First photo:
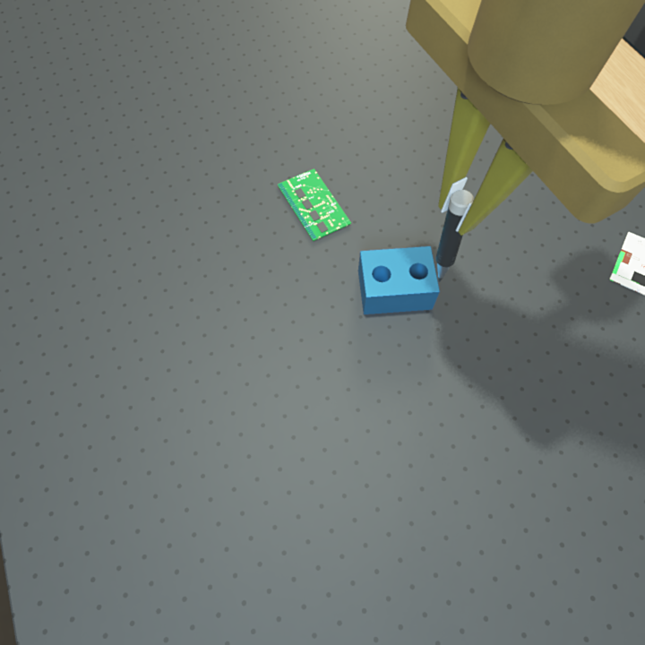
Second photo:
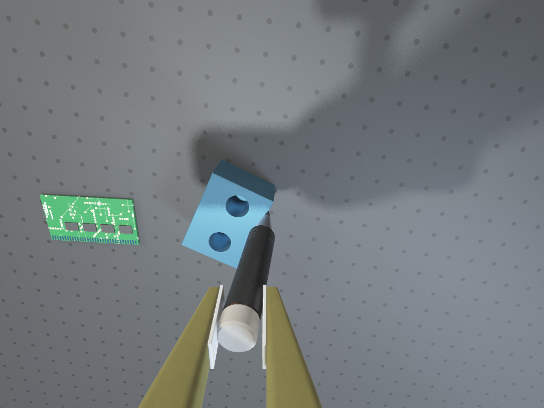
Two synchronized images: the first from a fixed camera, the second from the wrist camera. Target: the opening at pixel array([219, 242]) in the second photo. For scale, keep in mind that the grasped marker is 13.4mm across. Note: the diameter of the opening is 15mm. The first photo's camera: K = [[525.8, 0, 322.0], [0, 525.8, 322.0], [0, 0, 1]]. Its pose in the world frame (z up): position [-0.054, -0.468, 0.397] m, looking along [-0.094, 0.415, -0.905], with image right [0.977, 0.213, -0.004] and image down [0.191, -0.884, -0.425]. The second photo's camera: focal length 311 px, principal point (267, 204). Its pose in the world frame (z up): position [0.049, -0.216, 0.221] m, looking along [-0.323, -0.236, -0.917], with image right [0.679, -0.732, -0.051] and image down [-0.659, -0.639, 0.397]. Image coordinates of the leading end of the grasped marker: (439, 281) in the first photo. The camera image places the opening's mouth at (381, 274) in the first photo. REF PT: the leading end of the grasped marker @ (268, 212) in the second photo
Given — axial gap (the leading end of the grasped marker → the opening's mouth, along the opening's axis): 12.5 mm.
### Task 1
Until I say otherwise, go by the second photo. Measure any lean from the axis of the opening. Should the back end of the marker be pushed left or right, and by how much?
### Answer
Right, 3°

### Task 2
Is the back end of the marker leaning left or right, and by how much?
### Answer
Left, 3°

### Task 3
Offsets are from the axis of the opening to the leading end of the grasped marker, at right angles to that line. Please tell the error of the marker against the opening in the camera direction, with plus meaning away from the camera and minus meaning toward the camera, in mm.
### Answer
-35.9 mm

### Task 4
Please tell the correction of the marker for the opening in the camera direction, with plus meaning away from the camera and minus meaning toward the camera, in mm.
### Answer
+35.9 mm

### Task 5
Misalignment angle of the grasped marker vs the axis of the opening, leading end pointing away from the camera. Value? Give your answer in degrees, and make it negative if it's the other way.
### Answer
-2

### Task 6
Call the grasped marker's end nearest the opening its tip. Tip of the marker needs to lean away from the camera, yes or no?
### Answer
Yes

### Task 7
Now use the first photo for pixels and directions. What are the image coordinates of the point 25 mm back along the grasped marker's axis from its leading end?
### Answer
(444, 262)

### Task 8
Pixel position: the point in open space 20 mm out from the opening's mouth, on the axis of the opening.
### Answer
(384, 260)

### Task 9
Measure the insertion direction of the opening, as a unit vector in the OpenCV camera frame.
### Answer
[0.00, 0.43, 0.90]

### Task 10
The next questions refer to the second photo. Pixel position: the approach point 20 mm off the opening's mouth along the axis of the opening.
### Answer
(213, 259)

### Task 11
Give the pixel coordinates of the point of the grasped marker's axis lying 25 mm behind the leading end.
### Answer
(262, 233)

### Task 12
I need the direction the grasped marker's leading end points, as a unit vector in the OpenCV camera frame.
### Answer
[0.11, -0.41, 0.90]

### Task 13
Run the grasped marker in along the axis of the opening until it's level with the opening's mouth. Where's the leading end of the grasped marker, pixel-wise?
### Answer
(269, 203)

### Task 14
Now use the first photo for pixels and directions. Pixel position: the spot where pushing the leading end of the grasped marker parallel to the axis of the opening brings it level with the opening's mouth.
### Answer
(436, 289)
